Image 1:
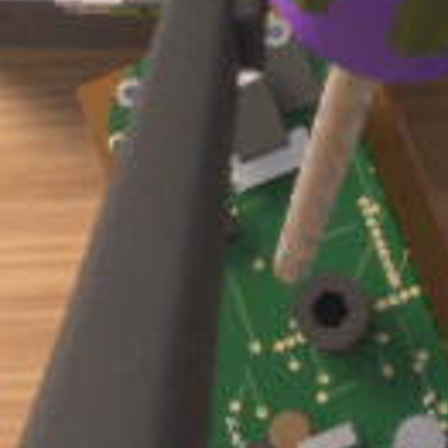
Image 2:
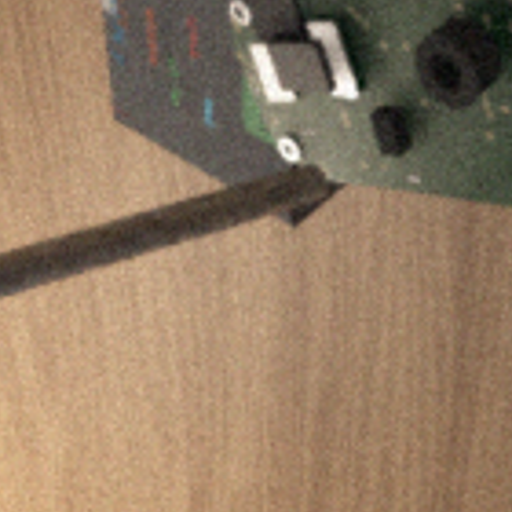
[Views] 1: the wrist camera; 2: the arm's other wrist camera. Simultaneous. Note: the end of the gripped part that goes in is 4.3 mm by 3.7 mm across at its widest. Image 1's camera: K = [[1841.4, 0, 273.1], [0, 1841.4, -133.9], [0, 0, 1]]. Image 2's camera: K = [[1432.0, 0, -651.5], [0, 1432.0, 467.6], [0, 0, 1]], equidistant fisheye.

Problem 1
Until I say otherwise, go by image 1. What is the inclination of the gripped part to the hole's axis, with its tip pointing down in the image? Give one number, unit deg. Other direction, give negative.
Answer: 6

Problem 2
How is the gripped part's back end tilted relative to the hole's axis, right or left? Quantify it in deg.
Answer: Right, 16°

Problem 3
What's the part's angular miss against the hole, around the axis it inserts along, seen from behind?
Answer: 21 degrees clockwise
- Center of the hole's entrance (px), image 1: (330, 310)
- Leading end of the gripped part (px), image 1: (290, 267)
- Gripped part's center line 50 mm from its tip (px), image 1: (344, 105)
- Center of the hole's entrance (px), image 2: (445, 73)
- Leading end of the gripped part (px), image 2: (317, 181)
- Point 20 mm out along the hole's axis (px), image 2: (359, 147)
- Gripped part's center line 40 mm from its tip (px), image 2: (55, 259)
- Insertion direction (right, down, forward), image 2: [0.84, -0.55, 0.01]
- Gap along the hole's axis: 28.7 mm
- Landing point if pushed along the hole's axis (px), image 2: (445, 71)
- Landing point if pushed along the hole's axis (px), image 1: (333, 310)

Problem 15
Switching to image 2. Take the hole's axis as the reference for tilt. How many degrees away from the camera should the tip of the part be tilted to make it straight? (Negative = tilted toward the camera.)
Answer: -9°
